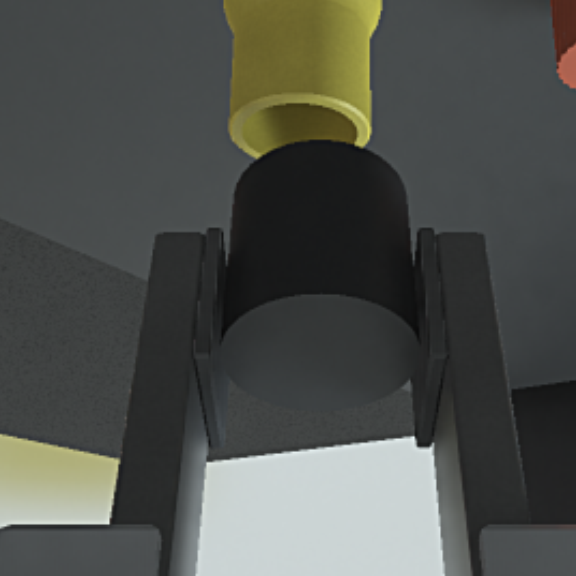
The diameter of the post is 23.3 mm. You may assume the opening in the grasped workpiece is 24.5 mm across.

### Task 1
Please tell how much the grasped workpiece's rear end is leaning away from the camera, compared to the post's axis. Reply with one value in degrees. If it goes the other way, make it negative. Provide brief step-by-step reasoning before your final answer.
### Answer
If it were straight, the grasped workpiece would be seen about 64° from end-on
It's seen about 45° from end-on
Its rear end leans 64 - 45 = 19° towards the camera, so its leading end points away from the camera
Answer: -19
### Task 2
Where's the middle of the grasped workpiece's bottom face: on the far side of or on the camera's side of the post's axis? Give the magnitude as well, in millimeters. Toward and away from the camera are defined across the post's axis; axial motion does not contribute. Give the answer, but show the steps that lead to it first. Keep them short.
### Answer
Leading end at (320, 204), post at (299, 134)
Gap along the axis ≈ 12.9 mm
Pushed straight on, it lands at (321, 133)
Its miss has a component of 1.4 px towards the camera
Scale that way ≈ 3.11 px/mm
Offset = 1.4 / 3.11 = 0.5 mm
Answer: Camera's side, 0.5 mm
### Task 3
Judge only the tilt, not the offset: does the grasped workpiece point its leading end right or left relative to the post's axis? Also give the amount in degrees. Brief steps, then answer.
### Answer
Leading end at (320, 204)
20 mm back along its center line: (320, 302)
If it were straight, that would be at (318, 323)
The difference has a component of 0.6 px right
At about 6.76 px/mm, that's 0.6 / 6.76 = 0.1 mm
Its rear end leans asin(0.1 / 20) = 0° that way
Answer: 0°
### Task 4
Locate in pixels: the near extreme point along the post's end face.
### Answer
(299, 97)
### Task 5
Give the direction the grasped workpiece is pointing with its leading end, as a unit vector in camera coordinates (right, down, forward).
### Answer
[0.00, -0.76, 0.65]
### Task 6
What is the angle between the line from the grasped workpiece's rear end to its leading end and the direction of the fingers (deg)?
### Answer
0°
